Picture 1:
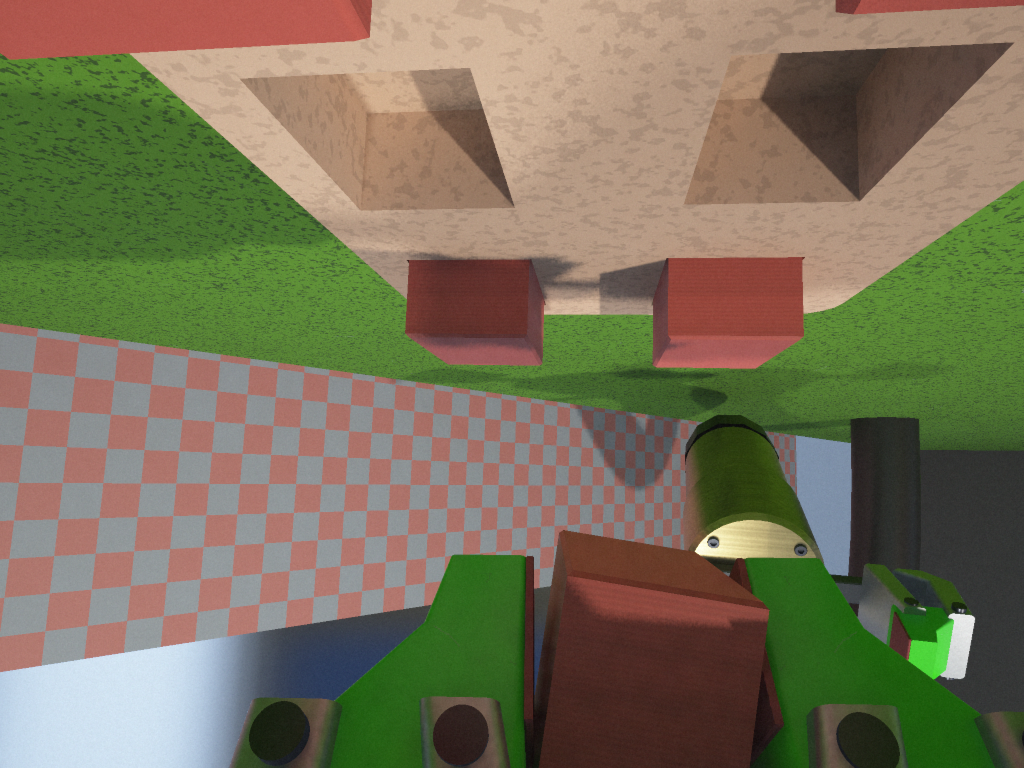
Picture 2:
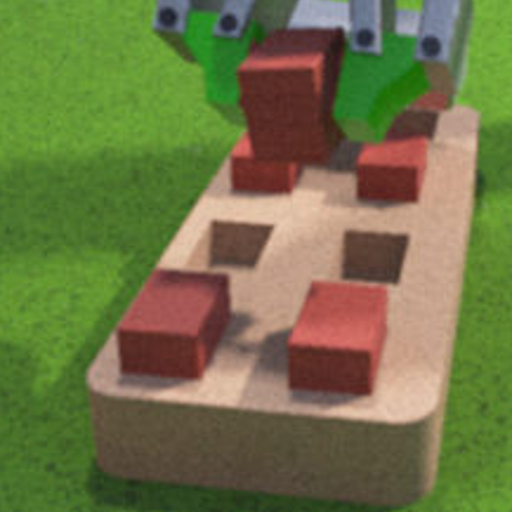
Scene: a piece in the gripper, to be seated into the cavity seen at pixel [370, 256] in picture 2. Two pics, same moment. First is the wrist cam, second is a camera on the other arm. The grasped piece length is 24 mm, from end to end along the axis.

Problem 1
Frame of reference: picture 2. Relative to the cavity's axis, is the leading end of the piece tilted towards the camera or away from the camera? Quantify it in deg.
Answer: 1° away
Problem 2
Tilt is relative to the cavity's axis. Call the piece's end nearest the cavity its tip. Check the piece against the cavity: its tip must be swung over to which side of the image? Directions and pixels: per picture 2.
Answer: Left
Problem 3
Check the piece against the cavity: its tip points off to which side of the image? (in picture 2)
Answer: Right
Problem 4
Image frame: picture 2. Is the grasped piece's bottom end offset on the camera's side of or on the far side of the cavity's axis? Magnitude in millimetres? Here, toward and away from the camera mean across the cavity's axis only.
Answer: 13.5 mm to the camera's side
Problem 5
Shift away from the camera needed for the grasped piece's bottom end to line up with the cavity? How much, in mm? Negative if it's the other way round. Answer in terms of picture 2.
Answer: 13.5
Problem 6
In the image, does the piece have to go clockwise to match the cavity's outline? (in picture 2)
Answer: No.
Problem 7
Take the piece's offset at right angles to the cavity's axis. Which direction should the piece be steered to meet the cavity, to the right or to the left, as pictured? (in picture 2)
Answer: It should be steered to the right.
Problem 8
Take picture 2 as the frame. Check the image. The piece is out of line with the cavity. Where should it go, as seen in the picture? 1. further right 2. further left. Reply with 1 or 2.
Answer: 1
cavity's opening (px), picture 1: [808, 143]
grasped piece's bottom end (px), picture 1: [644, 559]
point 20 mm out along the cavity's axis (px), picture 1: [813, 361]
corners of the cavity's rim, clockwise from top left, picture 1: [731, 55], [1014, 42], [859, 201], [683, 204]
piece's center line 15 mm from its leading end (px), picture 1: [625, 698]
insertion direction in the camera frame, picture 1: [0.03, -0.99, 0.12]
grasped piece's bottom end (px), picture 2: [307, 140]
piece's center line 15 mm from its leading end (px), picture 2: [297, 82]
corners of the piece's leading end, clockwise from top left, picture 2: [289, 118], [354, 117], [326, 163], [256, 164]
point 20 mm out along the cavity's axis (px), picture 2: [370, 188]
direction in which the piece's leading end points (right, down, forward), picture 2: [0.12, 0.91, 0.40]
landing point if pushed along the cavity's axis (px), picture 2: [309, 282]
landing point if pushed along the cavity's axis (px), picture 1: [647, 213]
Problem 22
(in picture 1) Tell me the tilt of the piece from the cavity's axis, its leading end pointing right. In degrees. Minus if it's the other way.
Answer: 8
